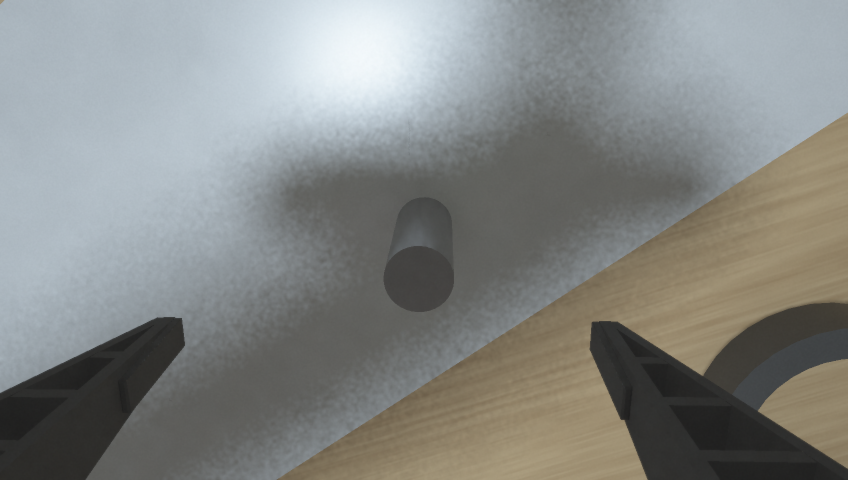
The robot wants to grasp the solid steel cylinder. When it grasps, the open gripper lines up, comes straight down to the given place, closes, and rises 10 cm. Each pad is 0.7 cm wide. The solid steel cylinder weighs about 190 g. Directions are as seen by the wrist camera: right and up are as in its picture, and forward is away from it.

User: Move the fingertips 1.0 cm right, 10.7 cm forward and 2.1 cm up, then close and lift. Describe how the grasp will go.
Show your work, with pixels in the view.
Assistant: Open fingertips: (306, 238) and (548, 240)
Their height above the table: 1.7 cm
Way in: clear.
The fingers overlap it by 4.6 cm from their tips.
Width at the pads: 2.2 cm
Once gripped, the pads press on it head-on.
Weight: about 190 g
Center of mass: (421, 248), 0.1 cm horizontally from the middle of where it's gripped
The pads can hold that.
Answer: It's held firmly, and lifts cleanly.
